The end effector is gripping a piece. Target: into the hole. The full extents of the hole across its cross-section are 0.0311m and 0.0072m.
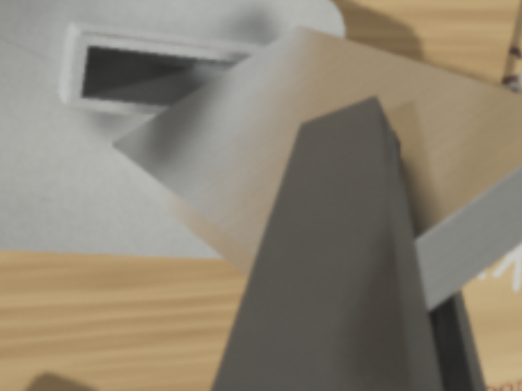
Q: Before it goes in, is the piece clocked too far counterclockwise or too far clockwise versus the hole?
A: counterclockwise
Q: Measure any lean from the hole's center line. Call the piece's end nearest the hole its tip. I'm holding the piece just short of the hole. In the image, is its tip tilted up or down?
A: Down
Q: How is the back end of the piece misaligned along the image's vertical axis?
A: Tilted up
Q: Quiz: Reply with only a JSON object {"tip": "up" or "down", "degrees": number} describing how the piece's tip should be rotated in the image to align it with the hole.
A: {"tip": "up", "degrees": 4.7}
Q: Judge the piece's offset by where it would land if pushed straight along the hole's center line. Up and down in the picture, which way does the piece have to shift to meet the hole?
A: Up
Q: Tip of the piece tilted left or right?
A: Left
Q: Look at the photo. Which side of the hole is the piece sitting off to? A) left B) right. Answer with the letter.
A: B
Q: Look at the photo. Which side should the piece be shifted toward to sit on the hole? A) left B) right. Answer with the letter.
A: A
